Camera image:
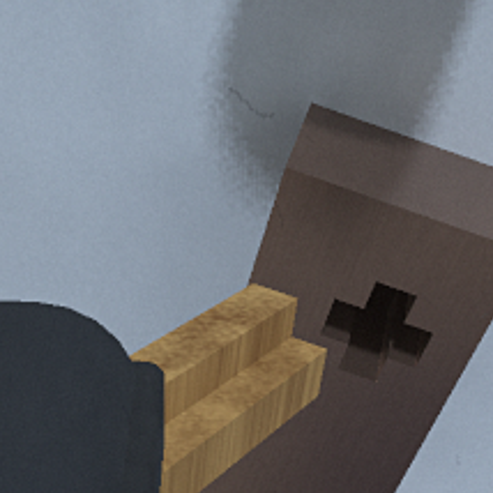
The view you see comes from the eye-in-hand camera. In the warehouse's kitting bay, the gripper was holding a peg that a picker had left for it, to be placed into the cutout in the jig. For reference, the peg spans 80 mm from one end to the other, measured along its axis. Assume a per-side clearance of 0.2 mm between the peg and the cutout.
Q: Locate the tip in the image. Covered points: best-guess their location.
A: [267, 351]

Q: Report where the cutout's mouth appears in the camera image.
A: [375, 333]

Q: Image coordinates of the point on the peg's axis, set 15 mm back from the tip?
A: [186, 407]

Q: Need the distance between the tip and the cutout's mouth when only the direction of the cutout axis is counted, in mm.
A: 28 mm

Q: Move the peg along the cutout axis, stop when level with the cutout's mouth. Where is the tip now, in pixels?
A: [306, 231]

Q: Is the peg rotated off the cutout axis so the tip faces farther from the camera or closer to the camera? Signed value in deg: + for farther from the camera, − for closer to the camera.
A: +5

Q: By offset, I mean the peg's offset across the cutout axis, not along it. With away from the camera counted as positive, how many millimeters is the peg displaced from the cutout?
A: -12 mm

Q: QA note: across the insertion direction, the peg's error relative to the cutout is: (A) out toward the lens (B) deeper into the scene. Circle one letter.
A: A

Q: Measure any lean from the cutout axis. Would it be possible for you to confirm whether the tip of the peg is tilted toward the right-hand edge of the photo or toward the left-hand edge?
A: It is tilted toward the right-hand edge.

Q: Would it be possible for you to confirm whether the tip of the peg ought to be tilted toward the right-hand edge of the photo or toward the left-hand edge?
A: It ought to be tilted toward the left-hand edge.

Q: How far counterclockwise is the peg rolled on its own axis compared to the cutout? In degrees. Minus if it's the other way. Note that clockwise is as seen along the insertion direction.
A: +12

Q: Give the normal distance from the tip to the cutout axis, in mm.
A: 16 mm
